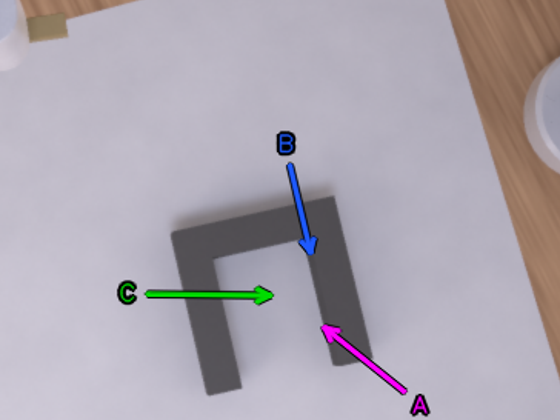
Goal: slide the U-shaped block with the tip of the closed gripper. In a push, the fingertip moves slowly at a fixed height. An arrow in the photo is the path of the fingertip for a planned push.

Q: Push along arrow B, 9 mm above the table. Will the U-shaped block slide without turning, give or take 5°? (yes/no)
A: no
